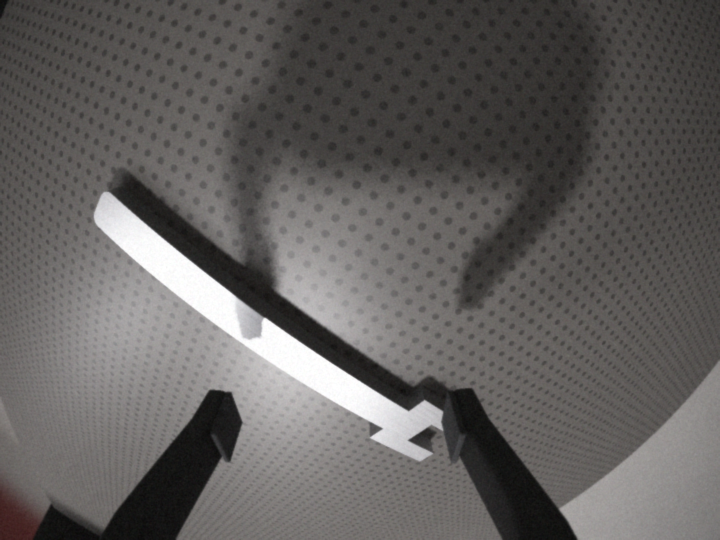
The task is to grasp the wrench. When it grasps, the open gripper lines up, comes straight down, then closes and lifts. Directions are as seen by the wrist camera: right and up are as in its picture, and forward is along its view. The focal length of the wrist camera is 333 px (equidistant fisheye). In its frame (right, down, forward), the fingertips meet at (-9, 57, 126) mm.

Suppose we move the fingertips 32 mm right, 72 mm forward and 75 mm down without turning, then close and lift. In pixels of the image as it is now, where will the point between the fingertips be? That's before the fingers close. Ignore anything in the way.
(394, 465)

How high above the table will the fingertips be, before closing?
7 mm

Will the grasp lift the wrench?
No

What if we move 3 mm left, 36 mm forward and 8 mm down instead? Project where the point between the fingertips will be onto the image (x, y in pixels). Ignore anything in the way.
(337, 396)

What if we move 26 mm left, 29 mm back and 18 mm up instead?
(251, 394)

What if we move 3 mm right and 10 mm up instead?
(347, 389)

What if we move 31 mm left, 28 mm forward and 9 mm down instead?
(281, 402)
